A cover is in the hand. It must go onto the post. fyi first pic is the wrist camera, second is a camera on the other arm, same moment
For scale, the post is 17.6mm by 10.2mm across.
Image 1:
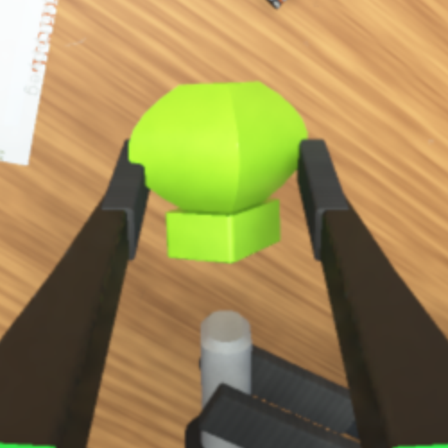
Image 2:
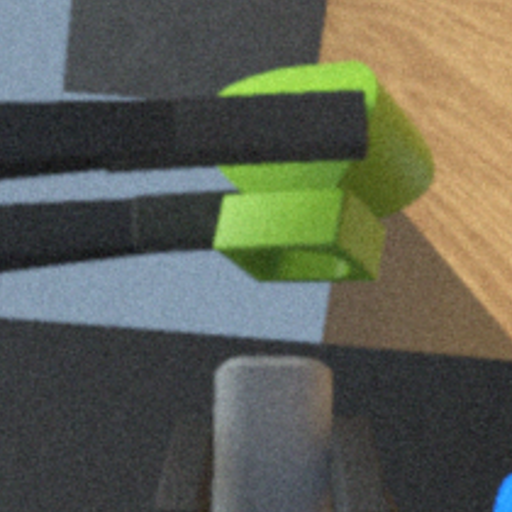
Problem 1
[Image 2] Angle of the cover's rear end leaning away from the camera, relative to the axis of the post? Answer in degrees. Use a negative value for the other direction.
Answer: +2
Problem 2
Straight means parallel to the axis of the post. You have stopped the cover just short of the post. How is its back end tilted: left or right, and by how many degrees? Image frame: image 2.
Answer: Right, 10°
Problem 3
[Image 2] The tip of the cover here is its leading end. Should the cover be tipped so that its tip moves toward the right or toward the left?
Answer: Its tip should move toward the right.
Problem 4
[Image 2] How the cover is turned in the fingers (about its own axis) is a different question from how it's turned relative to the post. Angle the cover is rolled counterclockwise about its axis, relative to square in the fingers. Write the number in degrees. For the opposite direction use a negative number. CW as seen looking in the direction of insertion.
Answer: -28
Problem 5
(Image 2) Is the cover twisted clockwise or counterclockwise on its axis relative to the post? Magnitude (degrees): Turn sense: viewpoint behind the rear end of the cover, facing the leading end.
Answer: Clockwise, 30°
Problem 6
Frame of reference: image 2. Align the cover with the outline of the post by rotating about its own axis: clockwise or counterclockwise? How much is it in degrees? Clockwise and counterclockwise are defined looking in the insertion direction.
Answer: Counterclockwise, 30°
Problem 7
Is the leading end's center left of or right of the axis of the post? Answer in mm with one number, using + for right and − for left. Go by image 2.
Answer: +3
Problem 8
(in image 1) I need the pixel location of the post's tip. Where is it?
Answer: (225,325)
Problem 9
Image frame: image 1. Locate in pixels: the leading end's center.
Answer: (225,249)
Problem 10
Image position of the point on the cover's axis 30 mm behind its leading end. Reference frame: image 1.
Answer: (220,99)
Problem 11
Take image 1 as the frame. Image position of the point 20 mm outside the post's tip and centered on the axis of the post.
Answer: (225,235)
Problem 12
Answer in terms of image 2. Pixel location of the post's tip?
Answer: (273,363)
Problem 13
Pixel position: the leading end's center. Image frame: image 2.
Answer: (295,264)
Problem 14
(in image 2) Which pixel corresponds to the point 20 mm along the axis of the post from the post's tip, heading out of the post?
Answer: (275,239)
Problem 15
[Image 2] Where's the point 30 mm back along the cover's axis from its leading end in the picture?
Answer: (327,98)
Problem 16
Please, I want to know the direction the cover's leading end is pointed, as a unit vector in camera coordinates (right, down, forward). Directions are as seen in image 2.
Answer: [-0.19, 0.96, -0.23]
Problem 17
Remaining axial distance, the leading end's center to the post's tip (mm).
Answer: 16 mm
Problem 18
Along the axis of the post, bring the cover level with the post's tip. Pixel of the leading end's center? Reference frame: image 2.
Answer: (294,363)
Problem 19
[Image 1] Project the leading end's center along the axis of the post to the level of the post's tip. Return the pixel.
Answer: (225,318)
